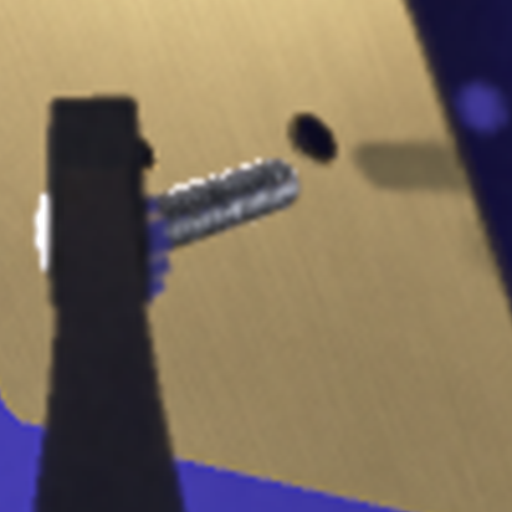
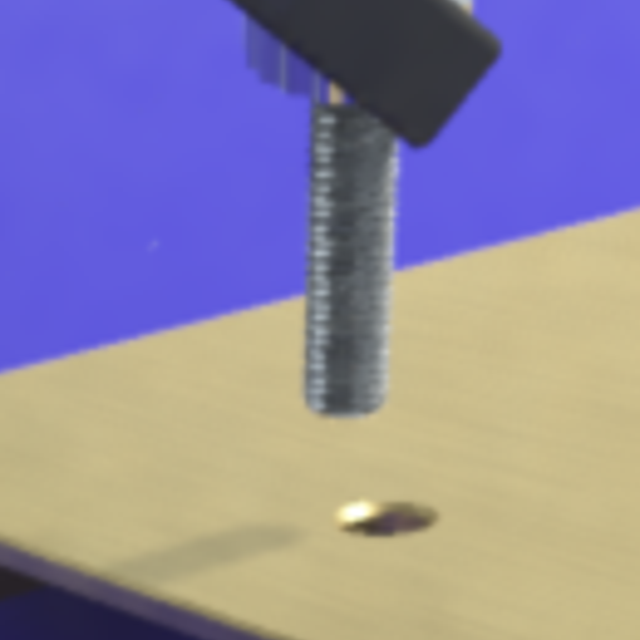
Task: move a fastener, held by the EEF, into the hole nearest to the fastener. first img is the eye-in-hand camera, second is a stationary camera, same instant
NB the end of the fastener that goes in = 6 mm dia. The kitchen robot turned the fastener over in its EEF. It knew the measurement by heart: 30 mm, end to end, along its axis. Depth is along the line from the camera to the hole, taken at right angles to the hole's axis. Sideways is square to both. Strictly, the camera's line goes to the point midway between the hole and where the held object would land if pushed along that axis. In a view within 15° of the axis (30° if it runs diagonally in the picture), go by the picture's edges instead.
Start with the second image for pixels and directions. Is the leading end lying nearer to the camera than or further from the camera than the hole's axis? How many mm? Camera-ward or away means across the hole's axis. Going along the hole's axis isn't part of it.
0.7 mm nearer
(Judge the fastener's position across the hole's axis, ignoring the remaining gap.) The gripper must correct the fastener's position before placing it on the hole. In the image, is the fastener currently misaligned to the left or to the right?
To the left
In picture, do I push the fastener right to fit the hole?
Yes
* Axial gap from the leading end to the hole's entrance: 8.9 mm
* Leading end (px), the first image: (280, 182)
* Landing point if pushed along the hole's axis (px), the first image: (329, 148)
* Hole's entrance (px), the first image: (311, 140)
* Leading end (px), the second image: (344, 400)
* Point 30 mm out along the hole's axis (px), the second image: (366, 89)
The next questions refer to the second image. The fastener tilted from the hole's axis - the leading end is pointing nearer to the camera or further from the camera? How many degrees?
15.5° further
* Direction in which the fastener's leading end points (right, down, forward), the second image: [-0.01, 0.80, 0.60]
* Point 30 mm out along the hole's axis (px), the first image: (130, 266)
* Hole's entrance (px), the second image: (385, 518)
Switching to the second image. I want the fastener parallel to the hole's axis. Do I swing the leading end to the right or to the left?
Right
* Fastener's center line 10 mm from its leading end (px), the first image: (222, 202)
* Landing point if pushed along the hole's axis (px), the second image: (350, 523)
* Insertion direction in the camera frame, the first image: [0.67, -0.44, 0.59]
